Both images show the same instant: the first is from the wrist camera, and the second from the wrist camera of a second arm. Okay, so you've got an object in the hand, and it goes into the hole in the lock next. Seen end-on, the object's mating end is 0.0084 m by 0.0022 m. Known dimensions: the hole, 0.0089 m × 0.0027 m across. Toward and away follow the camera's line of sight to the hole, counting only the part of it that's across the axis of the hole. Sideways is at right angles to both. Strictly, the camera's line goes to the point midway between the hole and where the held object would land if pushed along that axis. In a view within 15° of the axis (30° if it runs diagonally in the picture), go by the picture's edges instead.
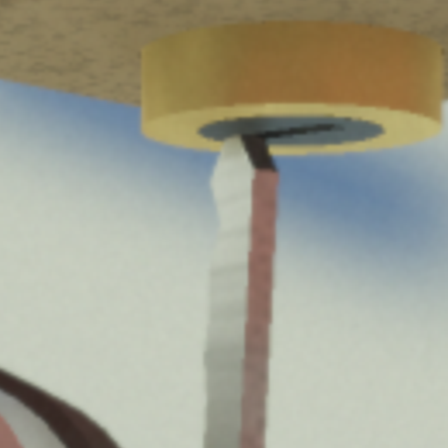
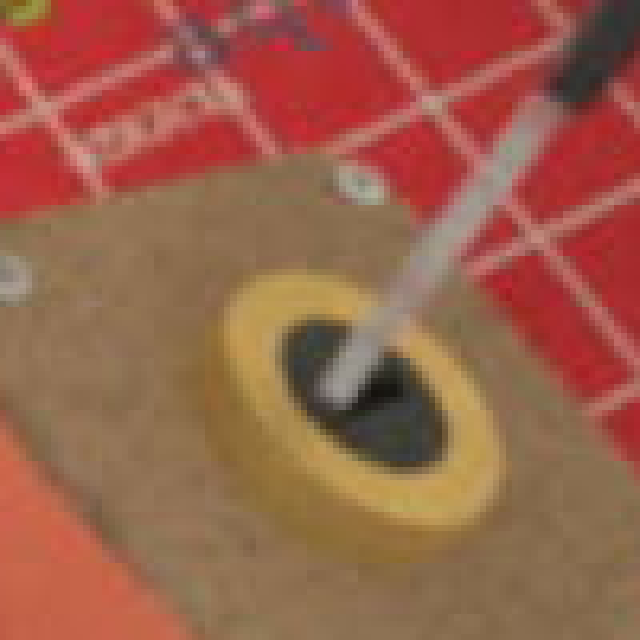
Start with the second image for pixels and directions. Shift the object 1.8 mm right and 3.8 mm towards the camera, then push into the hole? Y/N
No. That move goes the wrong way. Swing the object's rear end 3 degrees right, pivoting on its leading end. Roll it 25 degrees clockwise, as seen from its rear end. Move the object 1.8 mm right and 3.8 mm away from the camera. Then slide it straight in.
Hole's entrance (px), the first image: (290, 131)
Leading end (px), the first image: (244, 139)
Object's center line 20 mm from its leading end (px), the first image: (232, 396)
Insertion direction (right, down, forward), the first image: [0.00, -1.00, -0.10]
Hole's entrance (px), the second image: (364, 394)
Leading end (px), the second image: (326, 398)
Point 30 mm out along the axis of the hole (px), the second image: (605, 119)
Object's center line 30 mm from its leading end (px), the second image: (548, 105)
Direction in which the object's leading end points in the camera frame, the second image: [-0.36, 0.73, 0.58]
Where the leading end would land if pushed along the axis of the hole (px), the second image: (324, 400)
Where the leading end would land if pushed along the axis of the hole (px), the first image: (244, 136)

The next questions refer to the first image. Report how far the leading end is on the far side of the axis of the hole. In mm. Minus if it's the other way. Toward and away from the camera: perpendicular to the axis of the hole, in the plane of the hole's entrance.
+2.2

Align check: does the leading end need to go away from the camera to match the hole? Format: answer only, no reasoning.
No

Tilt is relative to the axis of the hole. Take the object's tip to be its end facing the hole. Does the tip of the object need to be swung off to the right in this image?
No.

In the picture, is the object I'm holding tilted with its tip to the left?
No
